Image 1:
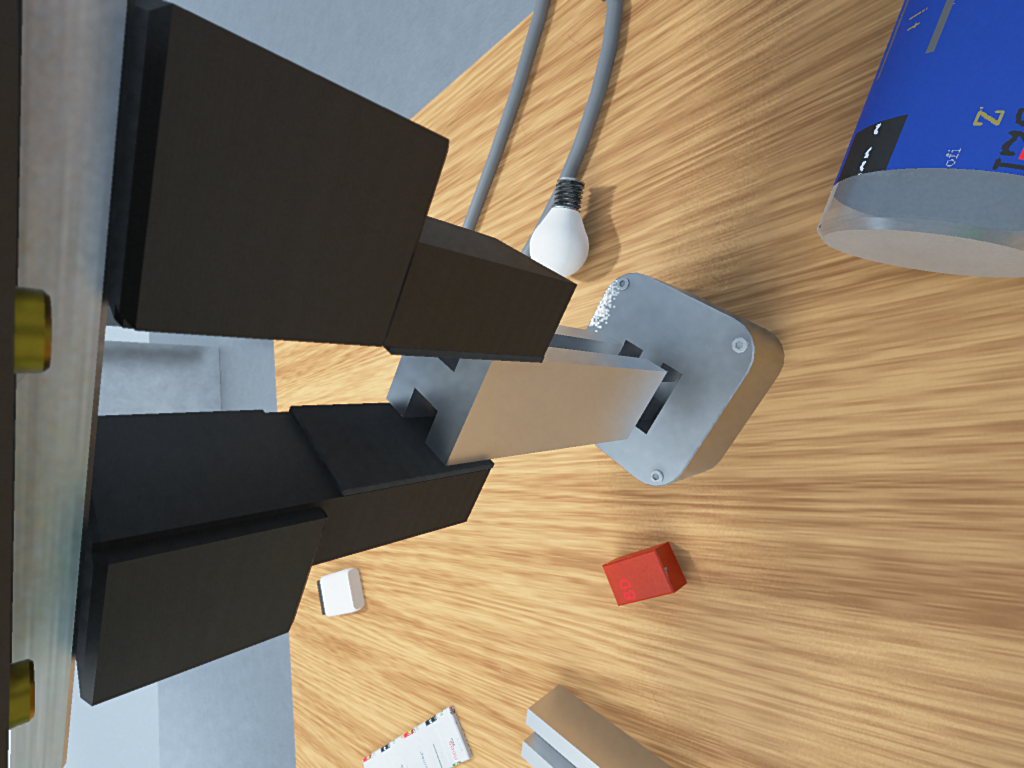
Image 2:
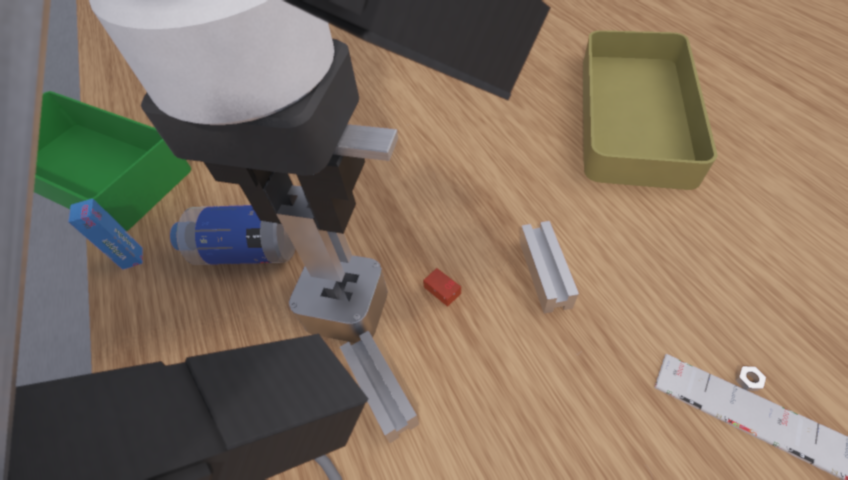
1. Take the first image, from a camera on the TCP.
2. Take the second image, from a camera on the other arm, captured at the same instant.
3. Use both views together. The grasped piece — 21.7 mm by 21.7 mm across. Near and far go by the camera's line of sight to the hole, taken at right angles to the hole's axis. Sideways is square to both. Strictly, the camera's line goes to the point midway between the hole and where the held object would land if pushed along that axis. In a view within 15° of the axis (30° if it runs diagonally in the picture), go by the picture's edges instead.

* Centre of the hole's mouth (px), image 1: (636, 386)
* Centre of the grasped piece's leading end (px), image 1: (616, 385)
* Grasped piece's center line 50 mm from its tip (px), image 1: (493, 381)
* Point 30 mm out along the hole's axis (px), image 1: (583, 385)
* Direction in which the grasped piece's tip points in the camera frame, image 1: [0.67, 0.02, 0.75]
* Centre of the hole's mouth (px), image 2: (340, 285)
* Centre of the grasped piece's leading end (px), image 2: (331, 265)
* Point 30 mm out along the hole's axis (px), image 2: (329, 261)
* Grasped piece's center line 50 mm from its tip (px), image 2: (310, 218)
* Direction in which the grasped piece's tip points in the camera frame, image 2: [0.09, 0.59, 0.80]
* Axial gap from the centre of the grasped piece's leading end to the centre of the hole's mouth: 19.6 mm
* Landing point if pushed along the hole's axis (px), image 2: (338, 280)
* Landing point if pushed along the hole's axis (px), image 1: (648, 385)
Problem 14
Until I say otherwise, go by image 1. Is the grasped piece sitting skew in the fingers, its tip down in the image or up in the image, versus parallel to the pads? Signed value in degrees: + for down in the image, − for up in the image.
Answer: 1
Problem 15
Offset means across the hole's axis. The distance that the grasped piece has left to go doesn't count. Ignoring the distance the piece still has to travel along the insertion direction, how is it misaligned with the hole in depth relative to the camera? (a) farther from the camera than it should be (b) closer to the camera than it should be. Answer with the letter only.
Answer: b
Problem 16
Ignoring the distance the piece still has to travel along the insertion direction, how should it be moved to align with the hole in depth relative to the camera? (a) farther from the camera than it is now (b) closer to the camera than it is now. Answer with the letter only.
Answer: a
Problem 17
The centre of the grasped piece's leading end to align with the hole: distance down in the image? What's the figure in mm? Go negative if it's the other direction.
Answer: 0.3
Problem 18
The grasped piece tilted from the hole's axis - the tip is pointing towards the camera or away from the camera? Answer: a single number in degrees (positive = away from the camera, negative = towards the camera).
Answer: 1
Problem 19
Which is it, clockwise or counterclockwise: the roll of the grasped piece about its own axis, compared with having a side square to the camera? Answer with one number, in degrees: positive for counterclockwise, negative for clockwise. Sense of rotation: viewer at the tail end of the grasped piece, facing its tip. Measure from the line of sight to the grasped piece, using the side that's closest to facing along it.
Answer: -30
